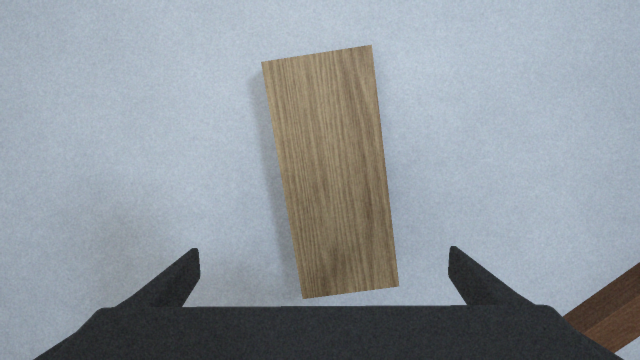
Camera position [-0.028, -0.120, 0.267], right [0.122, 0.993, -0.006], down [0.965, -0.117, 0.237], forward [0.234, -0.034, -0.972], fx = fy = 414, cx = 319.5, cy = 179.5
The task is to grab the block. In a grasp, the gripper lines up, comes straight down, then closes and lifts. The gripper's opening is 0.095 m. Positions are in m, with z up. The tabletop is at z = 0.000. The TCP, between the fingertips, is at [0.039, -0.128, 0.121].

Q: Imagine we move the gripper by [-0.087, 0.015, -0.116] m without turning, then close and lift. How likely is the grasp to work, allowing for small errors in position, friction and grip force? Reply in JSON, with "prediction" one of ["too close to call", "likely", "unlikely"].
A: {"prediction": "unlikely"}
